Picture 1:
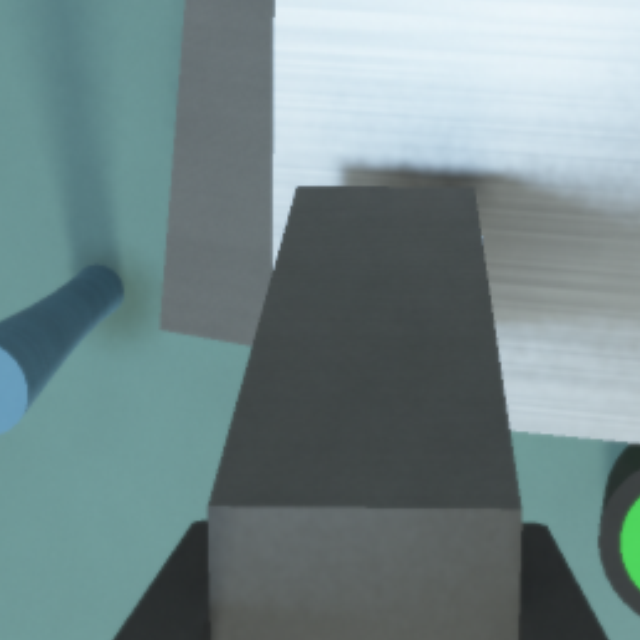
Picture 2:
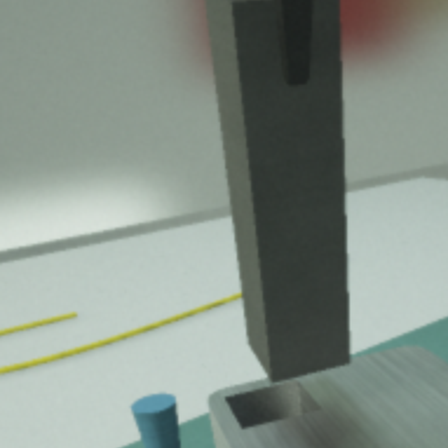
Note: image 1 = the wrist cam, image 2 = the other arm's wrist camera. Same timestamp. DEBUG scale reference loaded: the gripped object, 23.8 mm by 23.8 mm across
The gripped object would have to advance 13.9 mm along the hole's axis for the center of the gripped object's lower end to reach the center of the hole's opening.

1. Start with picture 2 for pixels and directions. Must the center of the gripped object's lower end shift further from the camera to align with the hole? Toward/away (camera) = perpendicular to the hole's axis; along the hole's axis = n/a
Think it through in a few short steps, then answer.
Picture 2: tip at (297, 353), hole at (271, 402)
Picture 1: tip at (385, 271), hole at (398, 307)
Let g be the gap along the axis, d the offset away from picture 2's camera, and s the offset to the right in picture 2
s ≈ 9.7 mm
In picture 2 it looks 13.2 mm out along the axis: 0.9 g + 0.43 d - 0.01 s = 13.2
In picture 1 it looks -4.1 mm across the axis (right is positive): -0.97 d - 0.24 s = -4.1
Solving: g = 13.9 mm, d = 1.8 mm
So: no
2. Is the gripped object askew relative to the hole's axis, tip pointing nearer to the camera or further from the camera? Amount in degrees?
10° further
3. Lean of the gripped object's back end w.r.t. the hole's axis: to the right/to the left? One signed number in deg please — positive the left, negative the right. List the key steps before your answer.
Tip at (297, 353)
50 mm back along its center line: (284, 186)
If it were straight, that would be at (276, 179)
The difference has a component of 6.7 px to the right
At about 3.85 px/mm, that's 6.7 / 3.85 = 1.7 mm
Its back end leans asin(1.7 / 50) = 2° that way, so its tip points to the left
So: -2
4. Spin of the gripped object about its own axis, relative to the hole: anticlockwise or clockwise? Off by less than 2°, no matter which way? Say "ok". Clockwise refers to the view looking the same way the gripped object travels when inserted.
ok
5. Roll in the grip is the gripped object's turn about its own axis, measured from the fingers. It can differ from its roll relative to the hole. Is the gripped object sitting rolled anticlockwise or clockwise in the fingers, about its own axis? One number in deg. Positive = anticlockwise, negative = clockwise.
0
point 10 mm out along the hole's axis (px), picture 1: (385, 330)
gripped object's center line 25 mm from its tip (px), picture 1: (381, 336)
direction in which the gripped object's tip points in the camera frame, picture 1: [0.00, -0.25, 0.97]
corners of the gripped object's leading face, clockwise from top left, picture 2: (247, 343), (320, 326), (351, 363), (272, 383)
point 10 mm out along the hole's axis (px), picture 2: (267, 372)
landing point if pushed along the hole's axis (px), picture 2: (303, 395)
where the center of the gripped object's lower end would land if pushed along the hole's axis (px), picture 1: (404, 243)
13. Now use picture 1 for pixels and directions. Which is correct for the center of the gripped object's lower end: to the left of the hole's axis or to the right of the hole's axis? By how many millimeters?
0.8 mm right
